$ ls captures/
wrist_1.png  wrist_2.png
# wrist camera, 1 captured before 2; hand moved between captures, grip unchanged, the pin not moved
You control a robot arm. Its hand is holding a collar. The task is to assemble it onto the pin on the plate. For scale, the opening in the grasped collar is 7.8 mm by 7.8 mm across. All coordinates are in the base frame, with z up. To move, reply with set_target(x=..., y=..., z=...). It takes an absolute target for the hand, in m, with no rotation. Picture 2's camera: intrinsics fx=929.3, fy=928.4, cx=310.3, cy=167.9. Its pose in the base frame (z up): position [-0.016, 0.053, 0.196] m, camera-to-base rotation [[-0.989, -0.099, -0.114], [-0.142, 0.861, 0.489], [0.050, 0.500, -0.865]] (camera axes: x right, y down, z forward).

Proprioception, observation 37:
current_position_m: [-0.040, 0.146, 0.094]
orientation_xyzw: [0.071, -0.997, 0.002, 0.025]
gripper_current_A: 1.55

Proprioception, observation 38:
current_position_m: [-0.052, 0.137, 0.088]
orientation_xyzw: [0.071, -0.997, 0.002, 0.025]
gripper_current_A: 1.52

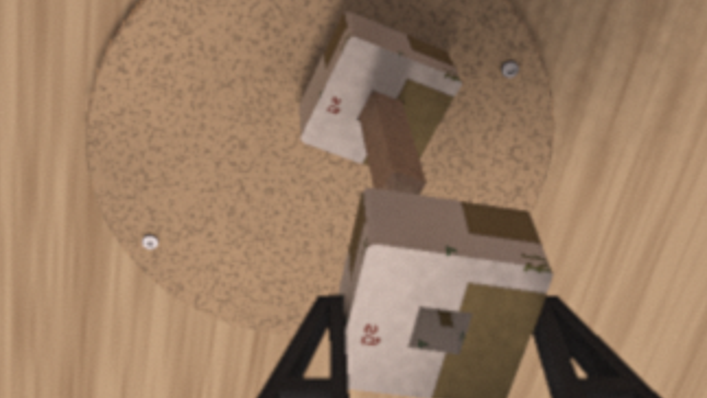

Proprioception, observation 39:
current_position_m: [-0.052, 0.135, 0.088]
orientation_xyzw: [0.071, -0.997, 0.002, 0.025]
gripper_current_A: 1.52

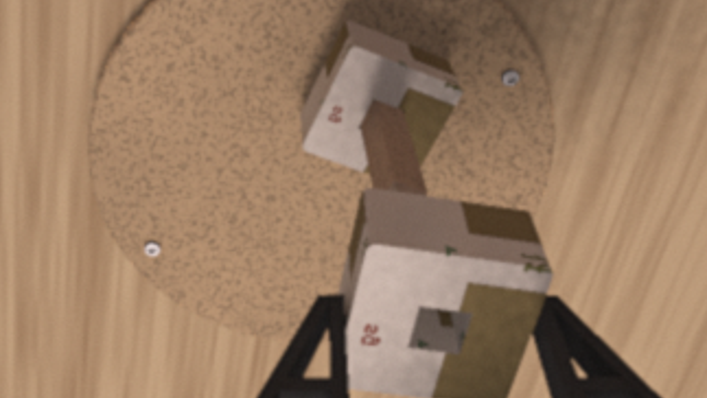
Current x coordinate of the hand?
-0.052 m
